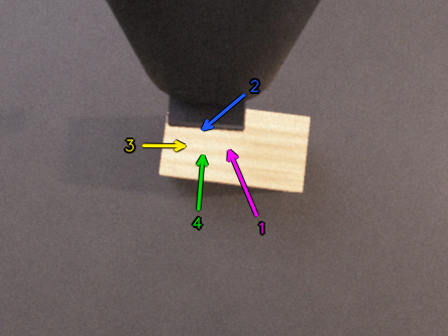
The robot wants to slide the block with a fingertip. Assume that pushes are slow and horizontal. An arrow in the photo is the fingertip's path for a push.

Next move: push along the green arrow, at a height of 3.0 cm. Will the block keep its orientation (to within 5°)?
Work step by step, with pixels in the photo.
The push goes from (198, 209) to (202, 156).
In the photo, it goes mostly up.
The center of mass is at (232, 149).
The push's line passes left of the center of mass.
Pushing up, left of the center of mass, turns it clockwise.
Answer: No.
